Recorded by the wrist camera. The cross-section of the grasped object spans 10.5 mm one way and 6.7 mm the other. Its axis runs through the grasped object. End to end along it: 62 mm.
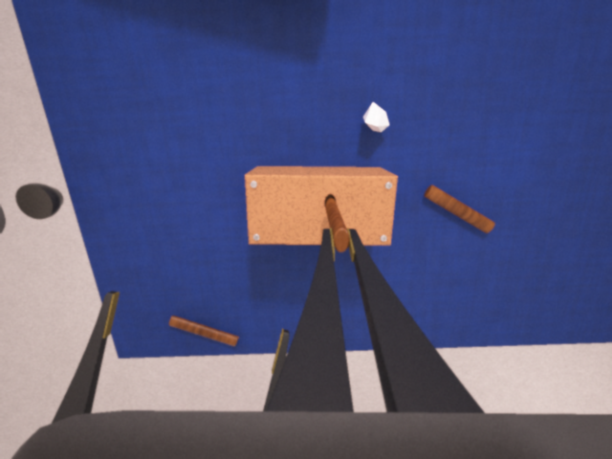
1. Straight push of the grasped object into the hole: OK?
Yes. It's lined up and straight, so guide it straight in.
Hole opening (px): (330, 203)
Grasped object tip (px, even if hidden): (330, 206)
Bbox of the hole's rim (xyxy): [324, 194, 336, 211]
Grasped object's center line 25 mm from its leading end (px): (334, 217)
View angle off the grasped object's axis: 13°
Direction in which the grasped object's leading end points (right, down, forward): [0.00, -0.31, 0.95]
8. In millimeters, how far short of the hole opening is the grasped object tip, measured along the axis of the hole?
Hard to tell from nearly end-on: roughly 0 to 17 mm. A side view would settle it.
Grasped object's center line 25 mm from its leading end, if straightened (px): (334, 217)
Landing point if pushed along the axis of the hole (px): (330, 203)
